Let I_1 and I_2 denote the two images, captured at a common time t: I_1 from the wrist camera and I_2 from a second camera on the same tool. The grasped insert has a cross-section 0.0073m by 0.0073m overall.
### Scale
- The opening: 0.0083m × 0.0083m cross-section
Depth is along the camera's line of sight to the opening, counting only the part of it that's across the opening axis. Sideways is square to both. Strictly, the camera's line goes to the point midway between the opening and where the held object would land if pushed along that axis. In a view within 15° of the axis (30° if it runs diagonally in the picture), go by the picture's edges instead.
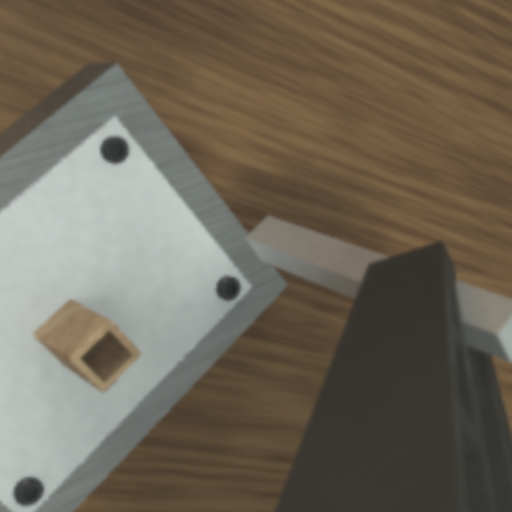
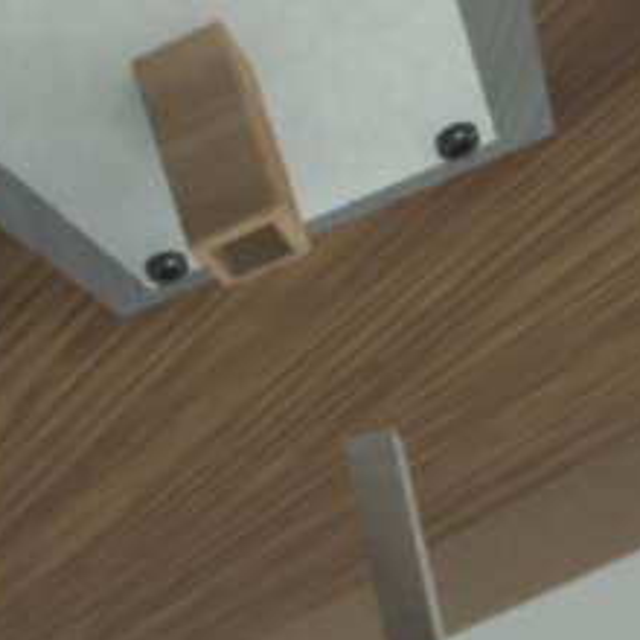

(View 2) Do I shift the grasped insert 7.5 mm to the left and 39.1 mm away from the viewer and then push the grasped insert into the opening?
Not yet. That move goes the wrong way. Swing the grasped insert's back end 6° to the right, pivoting on its tip. Move the grasped insert 7.5 mm to the left and 39.1 mm toward the viewer. Then push it straight in.
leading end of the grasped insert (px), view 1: (264, 238)
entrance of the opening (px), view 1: (106, 356)
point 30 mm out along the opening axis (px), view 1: (168, 394)
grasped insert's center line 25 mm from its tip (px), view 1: (334, 264)
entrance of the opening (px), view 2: (252, 251)
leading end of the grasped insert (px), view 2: (372, 439)
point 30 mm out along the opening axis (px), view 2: (328, 492)
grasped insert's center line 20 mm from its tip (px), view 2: (400, 569)
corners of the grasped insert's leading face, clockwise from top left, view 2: (343, 439), (390, 426), (401, 439), (355, 451)
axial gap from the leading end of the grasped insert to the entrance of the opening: 12.8 mm
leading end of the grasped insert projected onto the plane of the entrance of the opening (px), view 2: (347, 360)
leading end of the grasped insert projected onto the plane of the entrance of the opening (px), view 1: (236, 230)
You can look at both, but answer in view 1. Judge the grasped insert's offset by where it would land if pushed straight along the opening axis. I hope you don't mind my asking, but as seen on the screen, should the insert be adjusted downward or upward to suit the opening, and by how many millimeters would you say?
Downward, 36.5 mm
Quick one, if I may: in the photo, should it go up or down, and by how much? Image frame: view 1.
Down, 36.5 mm
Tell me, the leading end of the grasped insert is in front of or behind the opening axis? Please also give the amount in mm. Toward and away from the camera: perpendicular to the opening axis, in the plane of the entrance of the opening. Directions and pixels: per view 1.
16.0 mm behind
